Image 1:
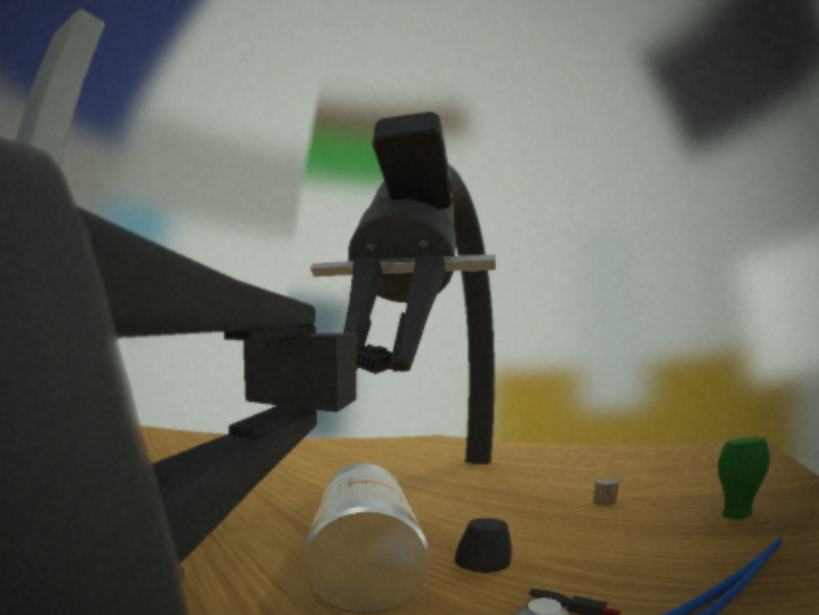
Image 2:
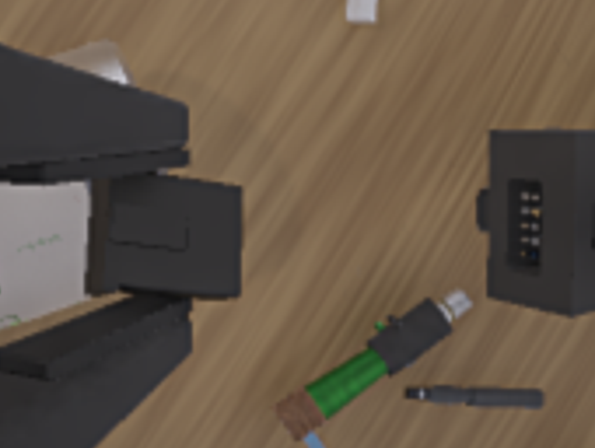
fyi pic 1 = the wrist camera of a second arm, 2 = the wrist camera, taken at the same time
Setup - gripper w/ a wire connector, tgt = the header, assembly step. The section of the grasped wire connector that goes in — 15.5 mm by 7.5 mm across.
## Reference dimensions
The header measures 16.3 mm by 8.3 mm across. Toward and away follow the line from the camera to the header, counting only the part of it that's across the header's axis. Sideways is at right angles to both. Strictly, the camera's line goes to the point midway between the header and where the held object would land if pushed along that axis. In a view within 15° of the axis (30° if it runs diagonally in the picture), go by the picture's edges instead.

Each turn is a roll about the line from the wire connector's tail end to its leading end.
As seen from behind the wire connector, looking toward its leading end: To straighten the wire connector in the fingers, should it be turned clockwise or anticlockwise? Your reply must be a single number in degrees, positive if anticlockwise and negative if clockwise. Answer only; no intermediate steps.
-16
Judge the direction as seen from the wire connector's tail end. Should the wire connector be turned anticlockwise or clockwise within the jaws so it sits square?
Clockwise
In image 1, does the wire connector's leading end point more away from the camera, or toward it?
Toward
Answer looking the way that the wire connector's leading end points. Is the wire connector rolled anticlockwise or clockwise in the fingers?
Anticlockwise
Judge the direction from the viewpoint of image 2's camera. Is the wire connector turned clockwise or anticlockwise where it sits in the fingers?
Anticlockwise
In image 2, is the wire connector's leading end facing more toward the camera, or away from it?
Away
